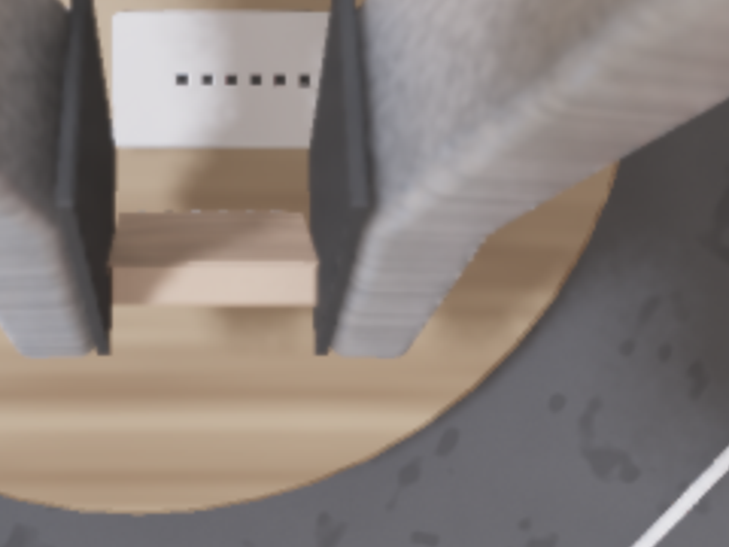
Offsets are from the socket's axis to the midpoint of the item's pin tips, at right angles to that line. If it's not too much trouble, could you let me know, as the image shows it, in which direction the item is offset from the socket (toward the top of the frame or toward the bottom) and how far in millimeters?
Toward the bottom of the frame, 11.6 mm
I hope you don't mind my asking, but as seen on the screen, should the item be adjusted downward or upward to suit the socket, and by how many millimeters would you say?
Upward, 11.6 mm
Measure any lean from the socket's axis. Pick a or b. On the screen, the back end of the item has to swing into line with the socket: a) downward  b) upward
b
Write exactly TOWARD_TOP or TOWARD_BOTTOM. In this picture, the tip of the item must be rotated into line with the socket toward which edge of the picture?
TOWARD_BOTTOM
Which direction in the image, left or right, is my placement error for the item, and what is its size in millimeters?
Left, 3.5 mm
